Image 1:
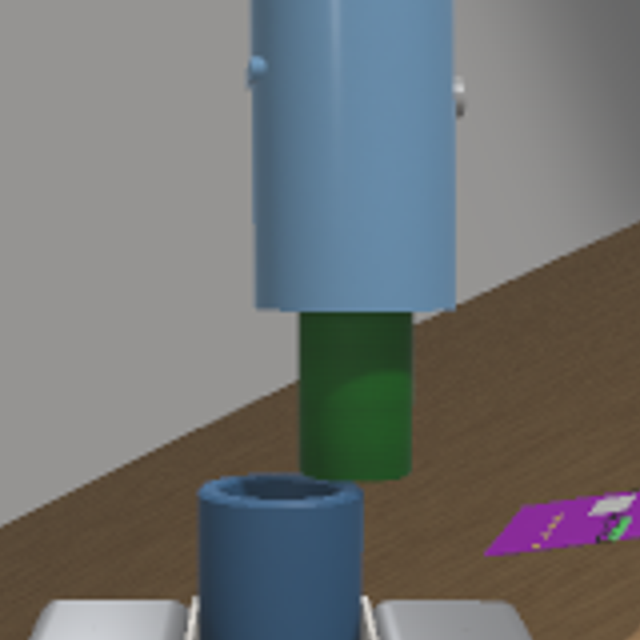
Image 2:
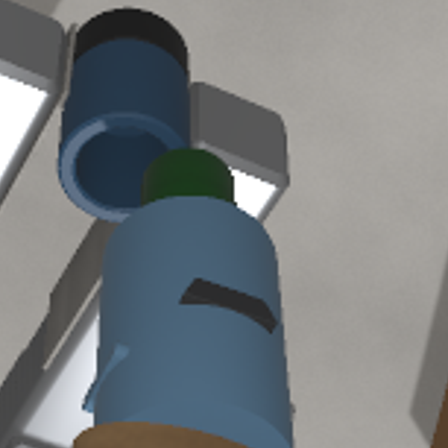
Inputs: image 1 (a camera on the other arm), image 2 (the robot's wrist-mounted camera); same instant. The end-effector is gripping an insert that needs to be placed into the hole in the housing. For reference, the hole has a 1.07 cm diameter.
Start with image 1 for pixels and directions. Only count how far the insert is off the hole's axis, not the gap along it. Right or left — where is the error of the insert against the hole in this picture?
Right
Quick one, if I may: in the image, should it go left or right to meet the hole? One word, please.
left
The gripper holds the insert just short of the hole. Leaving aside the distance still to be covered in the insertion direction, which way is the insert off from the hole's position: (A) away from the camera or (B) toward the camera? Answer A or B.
A
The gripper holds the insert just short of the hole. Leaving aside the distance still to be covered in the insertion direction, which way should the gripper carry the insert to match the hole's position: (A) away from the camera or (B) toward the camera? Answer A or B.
B
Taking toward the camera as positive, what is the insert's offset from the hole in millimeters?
-2 mm
